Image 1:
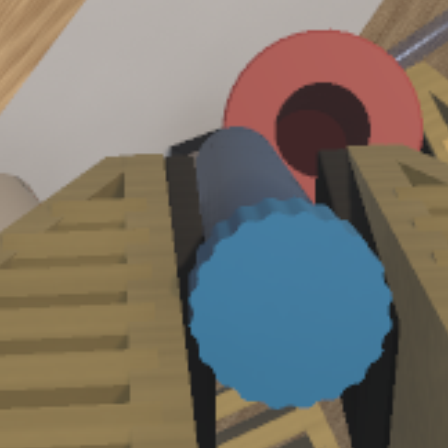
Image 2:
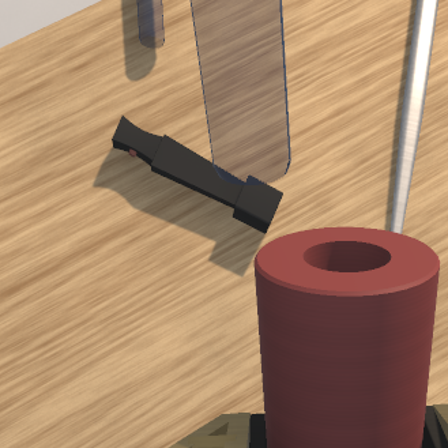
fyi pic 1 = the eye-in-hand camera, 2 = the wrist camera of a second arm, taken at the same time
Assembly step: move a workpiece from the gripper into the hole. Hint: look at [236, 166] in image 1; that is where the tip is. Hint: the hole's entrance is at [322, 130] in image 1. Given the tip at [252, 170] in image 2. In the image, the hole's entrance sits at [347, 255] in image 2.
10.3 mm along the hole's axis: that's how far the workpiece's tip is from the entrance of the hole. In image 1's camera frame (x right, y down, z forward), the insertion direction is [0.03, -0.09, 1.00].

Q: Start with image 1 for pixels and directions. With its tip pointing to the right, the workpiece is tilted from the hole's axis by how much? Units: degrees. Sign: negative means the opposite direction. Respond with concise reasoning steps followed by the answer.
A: Tip at [236, 166]
50 mm back along its center line: [261, 234]
If it were straight, that would be at [235, 132]
The difference has a component of 26.8 px to the right
At about 13.44 px/mm, that's 26.8 / 13.44 = 2.0 mm
Its back end leans asin(2.0 / 50) = 2° that way, so its tip points to the left
=> -2
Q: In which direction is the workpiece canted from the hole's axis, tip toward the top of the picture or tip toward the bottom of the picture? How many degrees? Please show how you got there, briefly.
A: Tip at [236, 166]
50 mm back along its center line: [261, 234]
If it were straight, that would be at [235, 132]
The difference has a component of 101.9 px toward the bottom of the picture
At about 13.45 px/mm, that's 101.9 / 13.45 = 7.6 mm
Its back end leans asin(7.6 / 50) = 9° that way, so its tip points toward the top of the picture
=> Up, 9 deg
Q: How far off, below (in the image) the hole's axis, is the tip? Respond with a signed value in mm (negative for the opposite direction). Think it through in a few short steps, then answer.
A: Tip at [236, 166], hole at [322, 130]
Gap along the axis ≈ 10.3 mm
Pushed straight in, it lands at [236, 170]
Its miss has a component of 40.4 px toward the bottom of the picture
Scale that way ≈ 8.57 px/mm
Offset = 40.4 / 8.57 = 4.7 mm
=> 4.7
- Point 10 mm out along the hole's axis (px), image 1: [328, 123]
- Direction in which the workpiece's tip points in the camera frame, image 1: [-0.01, -0.24, 0.97]
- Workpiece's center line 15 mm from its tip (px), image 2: [237, 17]
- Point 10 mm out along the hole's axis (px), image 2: [348, 171]
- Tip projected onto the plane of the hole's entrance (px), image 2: [258, 258]
